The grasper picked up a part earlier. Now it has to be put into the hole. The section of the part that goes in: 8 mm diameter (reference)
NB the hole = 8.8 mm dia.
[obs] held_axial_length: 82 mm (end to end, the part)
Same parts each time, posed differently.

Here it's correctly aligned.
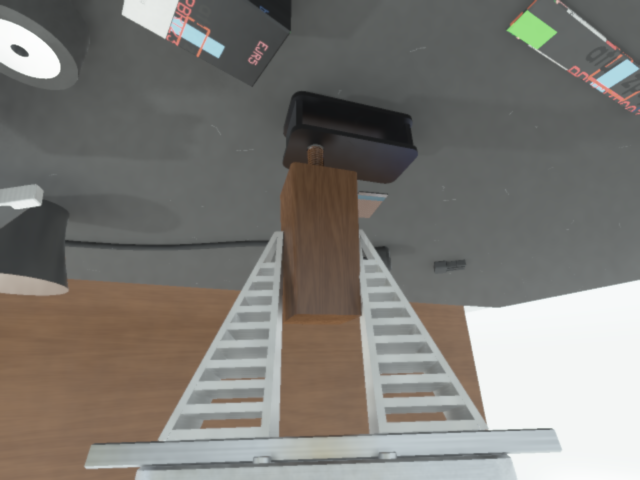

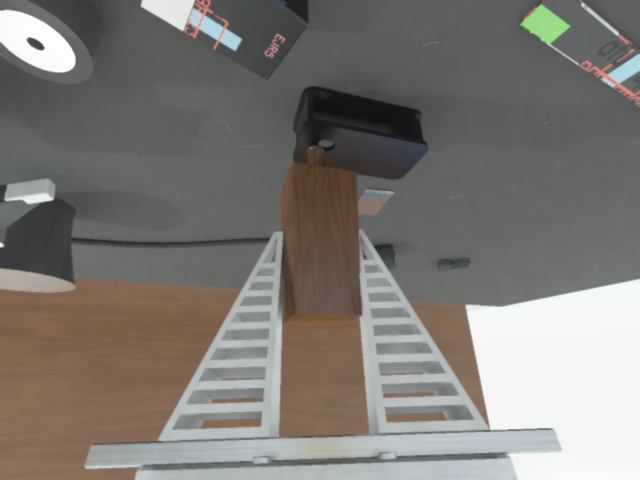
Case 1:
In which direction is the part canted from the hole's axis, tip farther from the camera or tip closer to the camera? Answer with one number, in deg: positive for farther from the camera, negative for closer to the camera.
0
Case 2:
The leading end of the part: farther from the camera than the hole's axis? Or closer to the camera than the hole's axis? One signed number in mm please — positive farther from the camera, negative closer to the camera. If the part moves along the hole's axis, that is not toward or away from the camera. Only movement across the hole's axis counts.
0.6

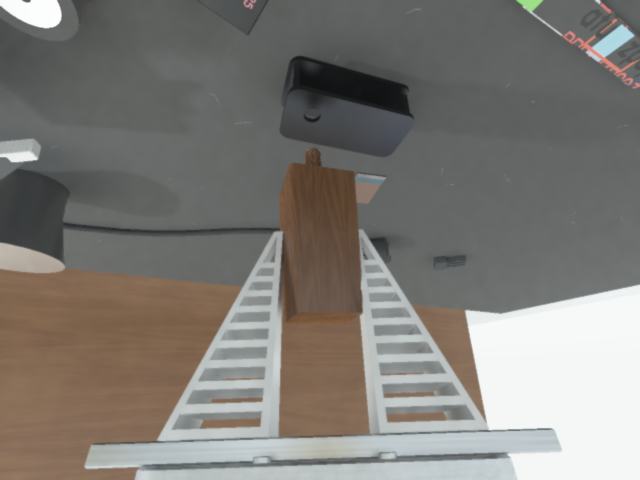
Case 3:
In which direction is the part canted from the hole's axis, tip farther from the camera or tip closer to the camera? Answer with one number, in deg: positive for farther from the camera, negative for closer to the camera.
0
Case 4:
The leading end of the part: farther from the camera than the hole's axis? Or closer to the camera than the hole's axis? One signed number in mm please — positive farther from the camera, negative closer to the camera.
7.7

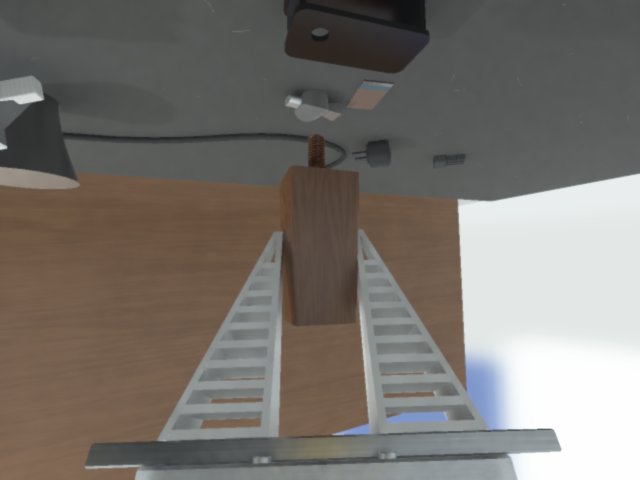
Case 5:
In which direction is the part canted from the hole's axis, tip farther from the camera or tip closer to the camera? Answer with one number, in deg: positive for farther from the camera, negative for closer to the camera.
5
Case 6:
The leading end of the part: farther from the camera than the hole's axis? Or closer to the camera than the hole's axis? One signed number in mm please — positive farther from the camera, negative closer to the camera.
1.5

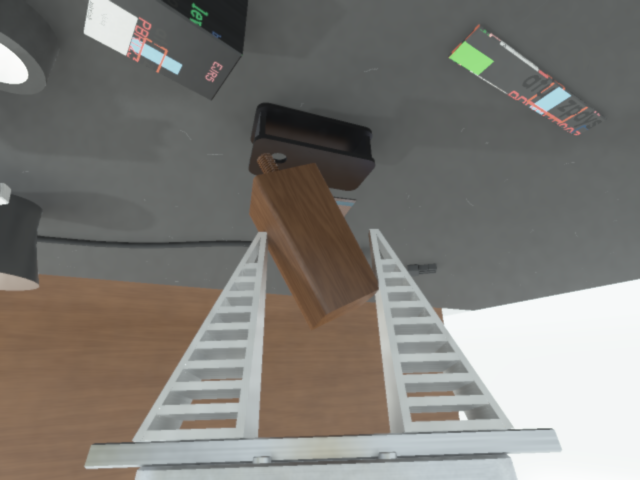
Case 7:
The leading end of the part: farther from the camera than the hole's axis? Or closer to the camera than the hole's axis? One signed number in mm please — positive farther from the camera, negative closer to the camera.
-8.8

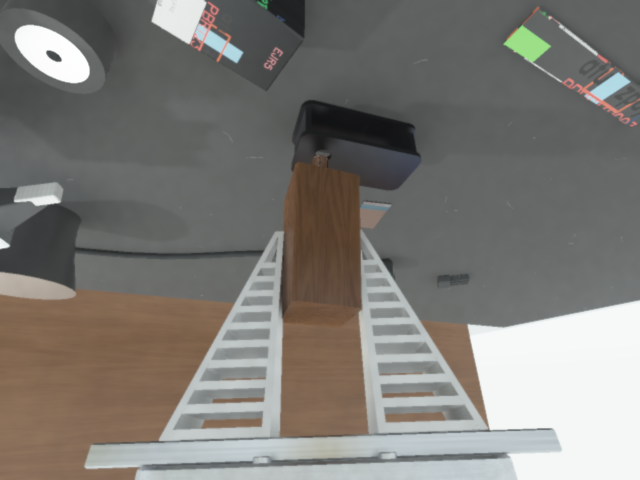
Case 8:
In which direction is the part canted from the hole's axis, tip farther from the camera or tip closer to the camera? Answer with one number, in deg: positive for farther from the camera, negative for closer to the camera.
5
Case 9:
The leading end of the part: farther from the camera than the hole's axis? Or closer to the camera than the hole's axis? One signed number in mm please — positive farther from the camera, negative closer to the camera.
0.4

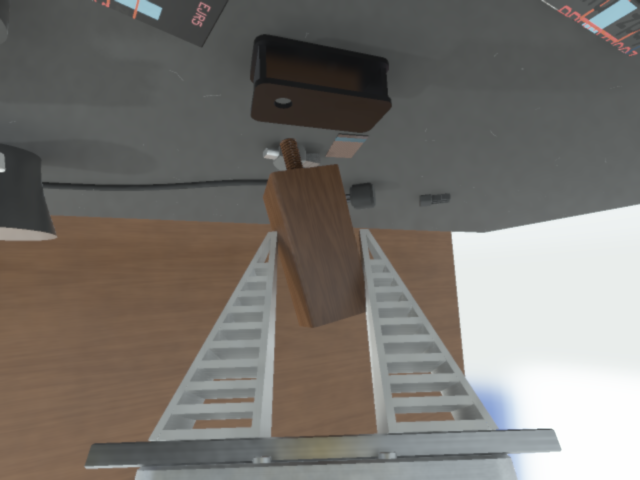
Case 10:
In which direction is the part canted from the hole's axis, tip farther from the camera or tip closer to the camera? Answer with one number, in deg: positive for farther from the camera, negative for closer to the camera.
3

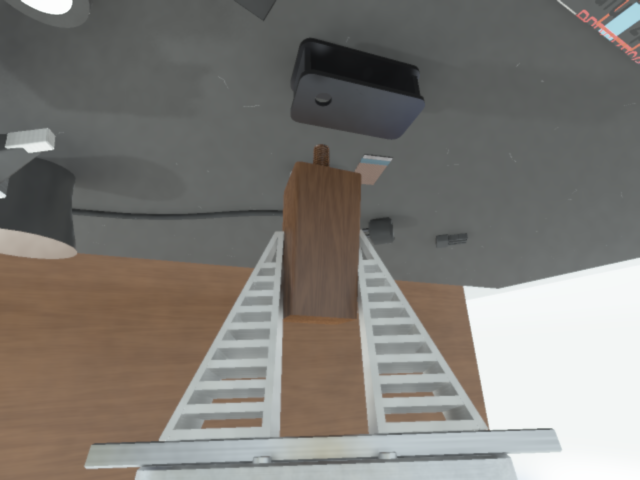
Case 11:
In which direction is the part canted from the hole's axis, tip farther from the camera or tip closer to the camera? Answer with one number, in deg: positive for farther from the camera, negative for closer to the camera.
0
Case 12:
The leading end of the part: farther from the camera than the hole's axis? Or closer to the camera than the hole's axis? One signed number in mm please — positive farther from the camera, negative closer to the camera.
6.1
